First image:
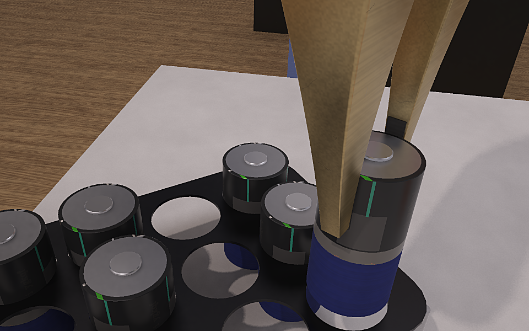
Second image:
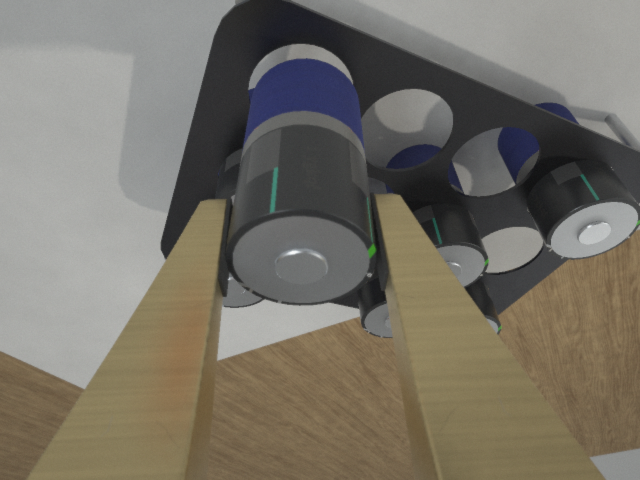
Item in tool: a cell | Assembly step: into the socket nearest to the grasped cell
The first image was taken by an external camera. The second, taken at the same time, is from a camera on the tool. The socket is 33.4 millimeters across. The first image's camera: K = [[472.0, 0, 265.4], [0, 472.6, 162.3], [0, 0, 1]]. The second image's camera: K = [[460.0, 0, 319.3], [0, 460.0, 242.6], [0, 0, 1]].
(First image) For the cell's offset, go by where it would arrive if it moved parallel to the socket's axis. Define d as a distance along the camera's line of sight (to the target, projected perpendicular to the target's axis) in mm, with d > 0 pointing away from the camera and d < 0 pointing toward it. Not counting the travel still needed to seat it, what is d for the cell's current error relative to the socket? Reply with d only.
-1.0
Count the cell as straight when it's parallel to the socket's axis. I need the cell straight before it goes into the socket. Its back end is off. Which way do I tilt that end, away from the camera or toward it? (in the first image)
Toward the camera.
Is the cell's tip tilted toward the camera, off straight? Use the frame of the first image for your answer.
Yes.
